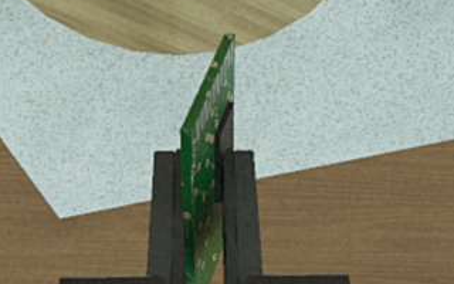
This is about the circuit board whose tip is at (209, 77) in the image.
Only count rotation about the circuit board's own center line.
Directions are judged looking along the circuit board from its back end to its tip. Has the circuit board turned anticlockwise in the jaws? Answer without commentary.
Yes
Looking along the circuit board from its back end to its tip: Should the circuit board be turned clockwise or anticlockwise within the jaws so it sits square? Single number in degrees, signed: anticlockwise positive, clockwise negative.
-16
